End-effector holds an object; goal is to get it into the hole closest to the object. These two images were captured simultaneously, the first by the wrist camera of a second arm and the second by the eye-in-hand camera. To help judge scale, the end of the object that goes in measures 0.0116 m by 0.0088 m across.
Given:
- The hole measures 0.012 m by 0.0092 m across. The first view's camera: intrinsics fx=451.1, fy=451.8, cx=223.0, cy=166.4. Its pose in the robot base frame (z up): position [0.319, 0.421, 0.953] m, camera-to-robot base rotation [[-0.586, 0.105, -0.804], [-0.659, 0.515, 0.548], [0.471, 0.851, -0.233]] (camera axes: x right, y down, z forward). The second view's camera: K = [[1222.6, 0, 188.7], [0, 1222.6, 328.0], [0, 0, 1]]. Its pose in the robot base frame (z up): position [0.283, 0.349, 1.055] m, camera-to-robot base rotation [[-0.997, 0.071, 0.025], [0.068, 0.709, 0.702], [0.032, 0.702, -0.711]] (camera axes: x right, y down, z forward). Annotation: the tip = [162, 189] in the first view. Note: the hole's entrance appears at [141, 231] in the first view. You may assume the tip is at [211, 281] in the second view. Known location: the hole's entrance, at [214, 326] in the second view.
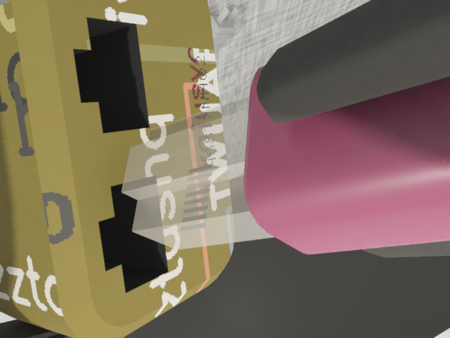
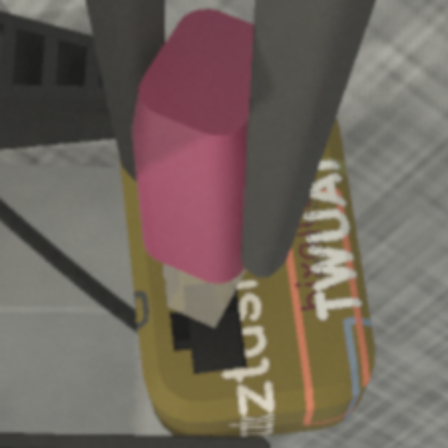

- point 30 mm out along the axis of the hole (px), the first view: [419, 256]
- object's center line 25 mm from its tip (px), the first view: [395, 134]
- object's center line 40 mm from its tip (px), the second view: [211, 90]
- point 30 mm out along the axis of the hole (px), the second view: [208, 250]
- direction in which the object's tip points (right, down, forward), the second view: [0.02, 0.43, 0.90]
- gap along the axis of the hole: 3.9 mm
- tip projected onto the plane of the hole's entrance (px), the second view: [212, 290]
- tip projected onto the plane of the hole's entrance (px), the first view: [137, 189]
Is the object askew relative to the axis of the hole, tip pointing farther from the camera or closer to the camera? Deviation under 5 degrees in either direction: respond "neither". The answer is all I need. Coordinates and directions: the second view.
closer
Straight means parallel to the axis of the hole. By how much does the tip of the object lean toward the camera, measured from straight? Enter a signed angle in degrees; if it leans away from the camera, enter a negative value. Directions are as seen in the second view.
10.0°
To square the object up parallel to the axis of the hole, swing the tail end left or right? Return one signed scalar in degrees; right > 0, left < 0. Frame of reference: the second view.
-2.3
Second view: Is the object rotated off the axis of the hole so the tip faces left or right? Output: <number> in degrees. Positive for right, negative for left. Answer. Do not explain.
-2.3
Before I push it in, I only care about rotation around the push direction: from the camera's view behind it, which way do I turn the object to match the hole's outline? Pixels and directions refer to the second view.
Counterclockwise
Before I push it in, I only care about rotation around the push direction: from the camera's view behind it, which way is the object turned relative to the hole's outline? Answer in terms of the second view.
Clockwise
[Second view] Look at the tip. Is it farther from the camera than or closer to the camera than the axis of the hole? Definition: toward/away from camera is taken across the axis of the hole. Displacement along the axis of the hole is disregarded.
farther
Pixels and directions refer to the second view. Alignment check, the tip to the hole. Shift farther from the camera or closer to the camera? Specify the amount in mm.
closer, 4.9 mm
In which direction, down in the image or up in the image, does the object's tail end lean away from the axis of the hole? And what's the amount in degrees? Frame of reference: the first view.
up, 10.3 degrees
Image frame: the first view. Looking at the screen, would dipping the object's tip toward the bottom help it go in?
No
